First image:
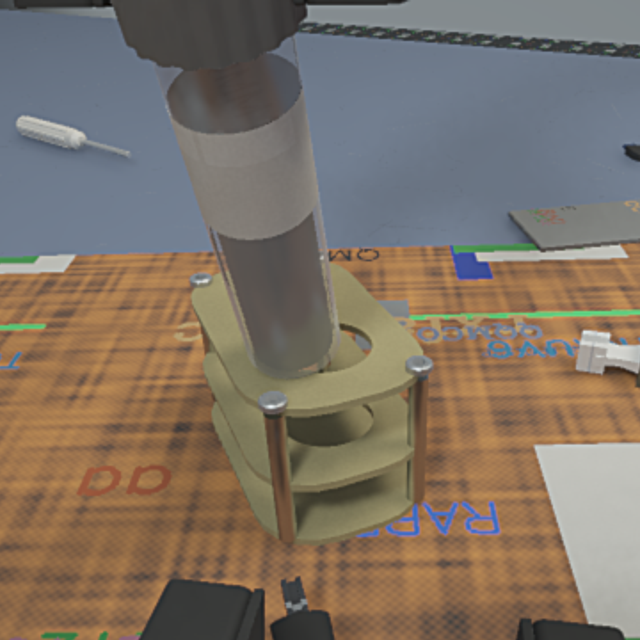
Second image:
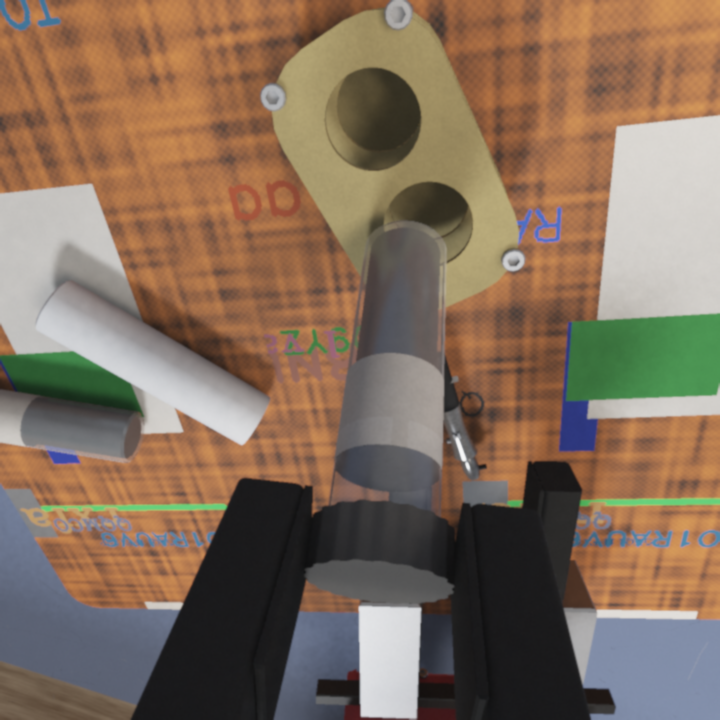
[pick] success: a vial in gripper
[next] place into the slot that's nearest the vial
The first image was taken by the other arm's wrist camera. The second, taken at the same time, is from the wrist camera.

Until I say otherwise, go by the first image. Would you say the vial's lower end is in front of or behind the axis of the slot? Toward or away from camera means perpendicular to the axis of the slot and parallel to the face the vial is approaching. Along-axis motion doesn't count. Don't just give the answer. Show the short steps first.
The first image: tip at (293, 343), slot at (322, 346)
The second image: tip at (405, 250), slot at (428, 226)
Let g be the gap along the axis, d the offset away from the first image's camera, and s the offset to the right in the first image
s ≈ -7.1 mm
In the first image it looks 1.2 mm out along the axis: 0.86 g + 0.5 d + 0.01 s = 1.2
In the second image it looks 6.5 mm out along the axis: 0.33 g - 0.93 d - 0.16 s = 6.5
Solving: g = 4.0 mm, d = -4.3 mm
Answer: in front
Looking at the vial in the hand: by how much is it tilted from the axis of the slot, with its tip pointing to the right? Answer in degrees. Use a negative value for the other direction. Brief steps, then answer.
Tip at (293, 343)
50 mm back along its center line: (254, 178)
If it were straight, that would be at (275, 132)
The difference has a component of 21.4 px to the left
At about 5.06 px/mm, that's 21.4 / 5.06 = 4.2 mm
Its back end leans asin(4.2 / 50) = 5° that way, so its tip points to the right
Answer: +5
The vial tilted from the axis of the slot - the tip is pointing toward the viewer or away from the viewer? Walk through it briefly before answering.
If it were straight, the vial would be seen about 60° from end-on
It's seen about 40° from end-on
Its back end leans 60 - 40 = 20° toward the viewer, so its tip points away from the viewer
Answer: away
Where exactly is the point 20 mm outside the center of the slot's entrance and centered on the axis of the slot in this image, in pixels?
(317, 273)
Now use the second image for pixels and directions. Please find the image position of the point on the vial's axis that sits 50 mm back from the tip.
(393, 397)
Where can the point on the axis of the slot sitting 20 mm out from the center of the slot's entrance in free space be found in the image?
(427, 252)
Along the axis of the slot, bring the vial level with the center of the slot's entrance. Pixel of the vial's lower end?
(406, 245)
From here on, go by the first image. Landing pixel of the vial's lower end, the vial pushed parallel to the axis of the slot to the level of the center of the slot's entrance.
(294, 357)
